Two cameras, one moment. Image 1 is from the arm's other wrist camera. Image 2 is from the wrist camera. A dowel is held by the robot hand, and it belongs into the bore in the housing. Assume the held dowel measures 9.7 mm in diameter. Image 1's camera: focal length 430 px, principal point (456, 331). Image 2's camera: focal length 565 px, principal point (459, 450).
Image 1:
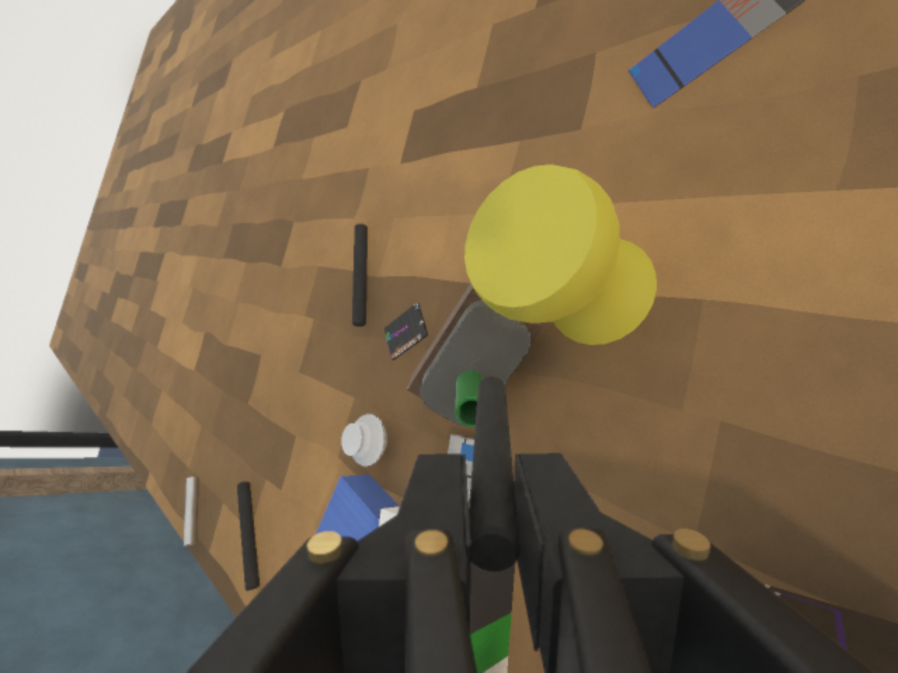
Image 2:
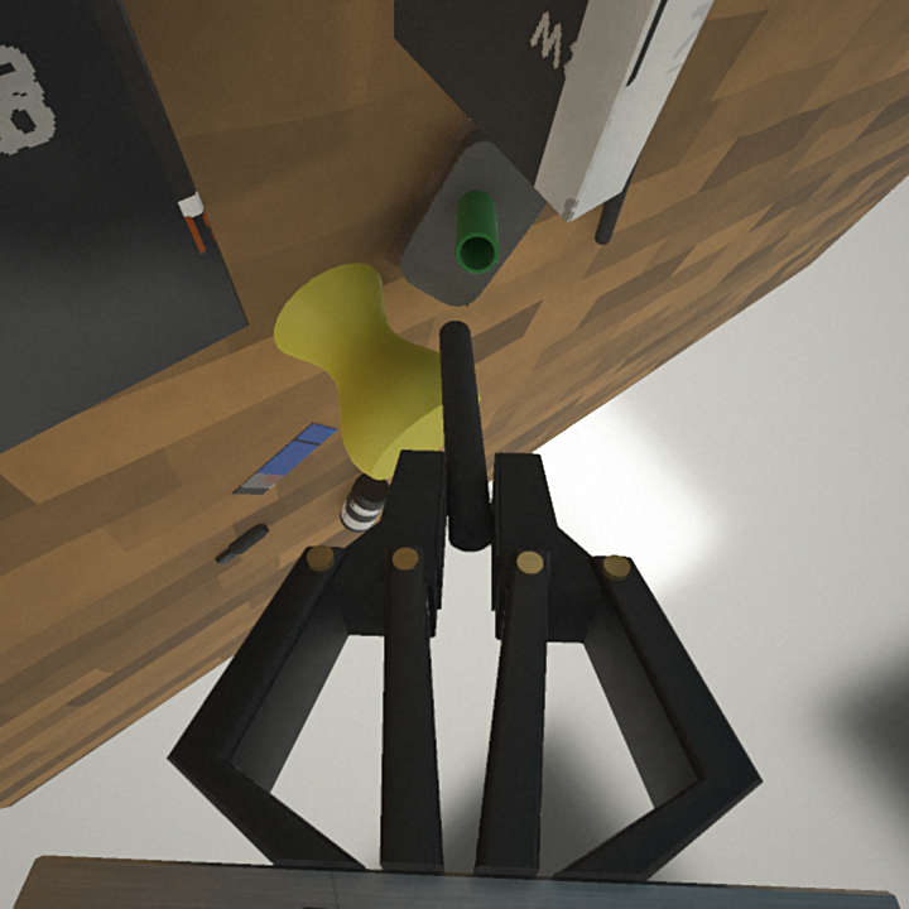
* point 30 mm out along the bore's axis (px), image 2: (478, 305)
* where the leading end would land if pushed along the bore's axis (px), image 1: (488, 372)
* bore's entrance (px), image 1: (471, 412)
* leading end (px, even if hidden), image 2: (454, 332)
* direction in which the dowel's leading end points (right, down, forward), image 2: [-0.05, -0.70, 0.71]
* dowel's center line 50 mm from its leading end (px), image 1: (492, 466)
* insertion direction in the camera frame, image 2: [0.01, -0.71, 0.70]
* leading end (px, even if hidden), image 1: (491, 388)
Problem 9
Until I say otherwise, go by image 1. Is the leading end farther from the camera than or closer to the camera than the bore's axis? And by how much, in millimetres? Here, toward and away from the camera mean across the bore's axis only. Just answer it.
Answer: closer, 16 mm
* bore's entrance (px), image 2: (477, 253)
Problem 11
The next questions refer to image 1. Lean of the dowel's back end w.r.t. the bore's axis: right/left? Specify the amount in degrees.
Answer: left, 4 deg
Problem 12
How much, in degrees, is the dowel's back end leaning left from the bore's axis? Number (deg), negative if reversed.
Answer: 4
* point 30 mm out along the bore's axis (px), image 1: (474, 450)
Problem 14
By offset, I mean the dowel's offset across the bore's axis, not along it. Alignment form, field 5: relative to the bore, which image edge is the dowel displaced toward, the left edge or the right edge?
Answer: Right edge
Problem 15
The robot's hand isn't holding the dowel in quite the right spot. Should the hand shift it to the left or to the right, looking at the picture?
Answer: It should shift it to the left.
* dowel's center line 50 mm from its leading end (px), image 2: (464, 447)
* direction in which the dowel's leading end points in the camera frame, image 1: [0.08, -0.25, 0.97]
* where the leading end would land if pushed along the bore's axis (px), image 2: (455, 303)
